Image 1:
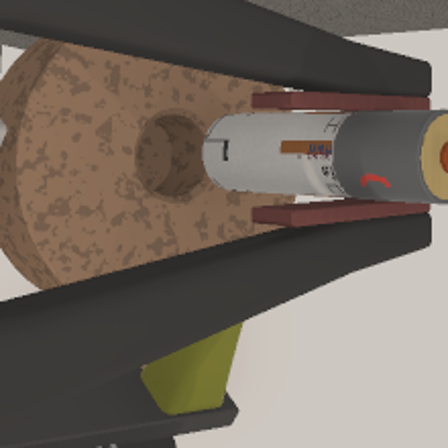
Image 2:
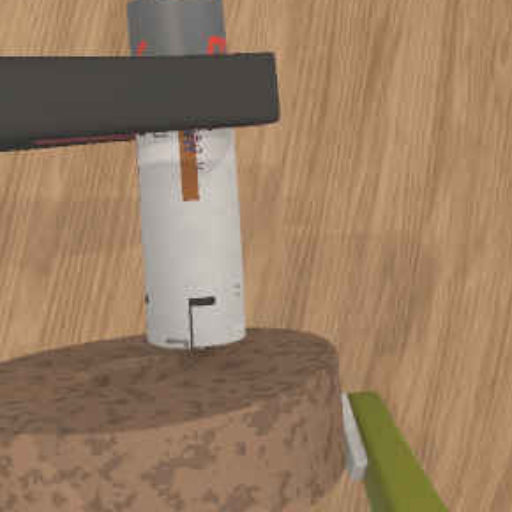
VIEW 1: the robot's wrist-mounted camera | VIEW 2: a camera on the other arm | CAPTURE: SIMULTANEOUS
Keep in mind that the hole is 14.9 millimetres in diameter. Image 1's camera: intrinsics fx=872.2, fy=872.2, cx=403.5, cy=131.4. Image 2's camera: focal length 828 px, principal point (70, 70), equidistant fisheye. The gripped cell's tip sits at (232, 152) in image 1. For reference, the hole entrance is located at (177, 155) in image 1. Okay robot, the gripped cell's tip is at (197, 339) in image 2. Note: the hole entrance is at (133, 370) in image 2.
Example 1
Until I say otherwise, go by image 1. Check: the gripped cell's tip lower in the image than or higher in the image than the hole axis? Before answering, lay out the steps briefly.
Tip at (232, 152), hole at (177, 155)
Gap along the axis ≈ 2.9 mm
Pushed straight in, it lands at (223, 152)
Its miss has a component of 3.3 px up in the image
Scale that way ≈ 5.43 px/mm
Offset = 3.3 / 5.43 = 0.6 mm
So: higher
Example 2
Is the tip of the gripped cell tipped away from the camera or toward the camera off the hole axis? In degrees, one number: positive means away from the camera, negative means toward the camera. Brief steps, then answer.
If it were straight, the gripped cell would be seen about 35° from end-on
It's seen about 39° from end-on
Its back end leans 39 - 35 = 4° away from the camera, so its tip points toward the camera
So: -4
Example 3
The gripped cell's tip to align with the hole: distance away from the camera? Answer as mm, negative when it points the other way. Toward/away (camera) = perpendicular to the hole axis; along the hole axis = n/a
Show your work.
Image 1: tip at (232, 152), hole at (177, 155)
Image 2: tip at (197, 339), hole at (133, 370)
Let g be the gap along the axis, d the offset away from image 1's camera, and s the offset downward in image 1
s ≈ -0.6 mm
In image 1 it looks 9.9 mm out along the axis: 0.53 g + 0.85 d = 9.9
In image 2 it looks 3.2 mm out along the axis: 0.97 g + 0.02 d - 0.23 s = 3.2
Solving: g = 3.0 mm, d = 9.8 mm
So: -9.8
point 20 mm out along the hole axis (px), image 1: (244, 155)
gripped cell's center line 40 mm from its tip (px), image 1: (397, 155)
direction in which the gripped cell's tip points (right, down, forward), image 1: [-0.77, 0.00, 0.64]
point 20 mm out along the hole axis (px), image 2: (115, 234)
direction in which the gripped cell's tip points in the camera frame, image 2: [0.06, 0.99, -0.13]
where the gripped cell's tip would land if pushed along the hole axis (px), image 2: (199, 358)
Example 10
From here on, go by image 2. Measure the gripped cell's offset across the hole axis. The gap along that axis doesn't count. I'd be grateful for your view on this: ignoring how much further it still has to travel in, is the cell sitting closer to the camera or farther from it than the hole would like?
farther
